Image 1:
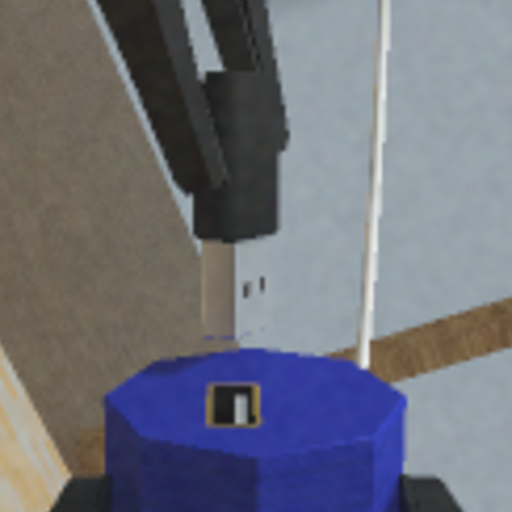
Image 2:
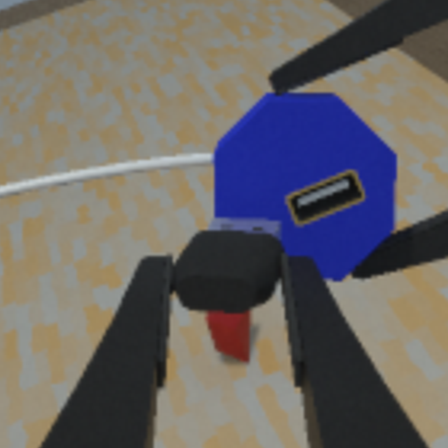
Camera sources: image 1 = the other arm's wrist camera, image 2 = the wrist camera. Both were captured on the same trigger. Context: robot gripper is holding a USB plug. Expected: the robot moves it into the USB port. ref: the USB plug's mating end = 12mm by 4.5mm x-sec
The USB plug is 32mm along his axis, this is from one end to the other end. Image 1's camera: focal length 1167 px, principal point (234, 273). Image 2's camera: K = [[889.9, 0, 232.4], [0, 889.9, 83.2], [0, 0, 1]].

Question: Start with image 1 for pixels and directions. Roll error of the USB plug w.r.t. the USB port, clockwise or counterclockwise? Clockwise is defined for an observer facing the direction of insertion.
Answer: clockwise
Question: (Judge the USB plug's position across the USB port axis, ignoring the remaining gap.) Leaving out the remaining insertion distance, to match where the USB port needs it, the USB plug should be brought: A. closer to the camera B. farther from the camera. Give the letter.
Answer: A
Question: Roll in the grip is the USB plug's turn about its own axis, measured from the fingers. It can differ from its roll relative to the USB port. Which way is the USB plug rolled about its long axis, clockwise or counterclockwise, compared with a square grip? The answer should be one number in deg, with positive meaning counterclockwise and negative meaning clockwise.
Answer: 0
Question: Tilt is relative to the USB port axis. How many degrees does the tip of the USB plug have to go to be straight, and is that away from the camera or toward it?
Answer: 8°, away from the camera
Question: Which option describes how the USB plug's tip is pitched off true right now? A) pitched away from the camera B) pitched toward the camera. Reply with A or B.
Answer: B
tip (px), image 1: (238, 331)
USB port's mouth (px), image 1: (233, 404)
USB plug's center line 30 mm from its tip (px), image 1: (236, 88)
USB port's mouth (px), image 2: (325, 197)
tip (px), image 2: (246, 231)
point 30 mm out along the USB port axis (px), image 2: (340, 236)
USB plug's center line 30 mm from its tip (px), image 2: (218, 289)
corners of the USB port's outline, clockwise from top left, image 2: (288, 198), (352, 172), (362, 197), (298, 223)
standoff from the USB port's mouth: 4 mm
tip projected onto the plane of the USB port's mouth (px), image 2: (247, 226)
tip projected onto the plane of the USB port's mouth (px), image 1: (237, 361)
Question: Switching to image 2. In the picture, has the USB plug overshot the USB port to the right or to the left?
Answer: It has overshot to the left.
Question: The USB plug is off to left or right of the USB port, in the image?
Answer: Left
